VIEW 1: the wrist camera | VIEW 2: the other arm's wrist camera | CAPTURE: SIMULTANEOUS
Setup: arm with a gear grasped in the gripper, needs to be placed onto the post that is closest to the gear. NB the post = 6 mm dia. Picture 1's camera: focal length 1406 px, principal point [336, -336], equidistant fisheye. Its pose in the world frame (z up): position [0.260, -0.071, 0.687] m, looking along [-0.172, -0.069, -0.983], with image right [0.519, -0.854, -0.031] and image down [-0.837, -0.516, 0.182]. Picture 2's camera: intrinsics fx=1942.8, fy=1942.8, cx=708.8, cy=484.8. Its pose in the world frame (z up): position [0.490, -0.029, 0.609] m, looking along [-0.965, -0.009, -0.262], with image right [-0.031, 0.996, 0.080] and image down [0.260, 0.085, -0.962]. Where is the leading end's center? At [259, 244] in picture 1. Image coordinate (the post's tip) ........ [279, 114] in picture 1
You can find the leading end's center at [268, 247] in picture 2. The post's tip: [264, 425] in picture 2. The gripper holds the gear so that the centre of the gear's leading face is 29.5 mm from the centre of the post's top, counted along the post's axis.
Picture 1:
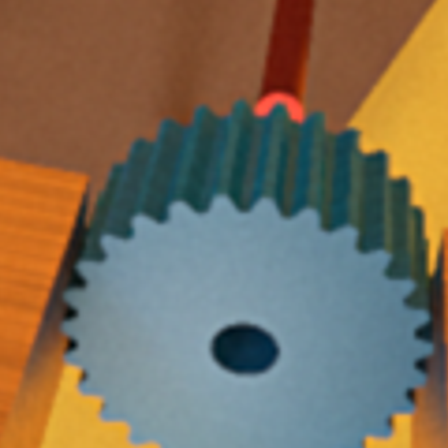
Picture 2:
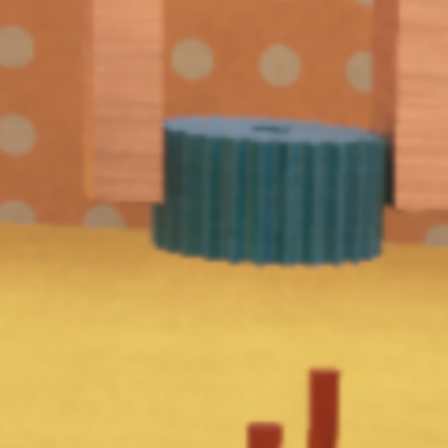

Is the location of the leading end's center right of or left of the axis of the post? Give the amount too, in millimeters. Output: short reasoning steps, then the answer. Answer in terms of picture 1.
Leading end at [259, 244], post at [279, 114]
Gap along the axis ≈ 29.5 mm
Pushed straight on, it lands at [278, 115]
Its miss has a component of 0.8 px left
Scale that way ≈ 7.87 px/mm
Offset = 0.8 / 7.87 = 0.1 mm
Final answer: Left, 0.1 mm
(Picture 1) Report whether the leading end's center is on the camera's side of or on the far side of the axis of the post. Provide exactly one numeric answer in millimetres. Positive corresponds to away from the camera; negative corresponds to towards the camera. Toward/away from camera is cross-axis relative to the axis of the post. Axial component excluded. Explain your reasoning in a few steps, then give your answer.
Picture 1: leading end at [259, 244], post at [279, 114]
Picture 2: leading end at [268, 247], post at [264, 425]
Let g be the gap along the axis, d the offset away from picture 1's camera, and s the offset to the right in picture 1
s ≈ -0.1 mm
In picture 1 it looks 14.6 mm out along the axis: 0.49 g + 0.87 d = 14.6
In picture 2 it looks 28.7 mm out along the axis: 0.97 g + 0.24 d - 0.04 s = 28.7
Solving: g = 29.5 mm, d = 0.1 mm
Final answer: 0.1
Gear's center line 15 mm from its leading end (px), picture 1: [248, 325]
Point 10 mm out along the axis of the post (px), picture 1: [273, 153]
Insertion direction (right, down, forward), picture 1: [0.03, -0.18, 0.98]
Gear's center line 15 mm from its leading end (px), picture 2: [270, 154]
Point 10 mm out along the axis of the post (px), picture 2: [266, 366]
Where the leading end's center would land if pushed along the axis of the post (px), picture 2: [265, 425]
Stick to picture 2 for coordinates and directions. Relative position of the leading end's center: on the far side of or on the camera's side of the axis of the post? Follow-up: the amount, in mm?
Far side, 0.3 mm
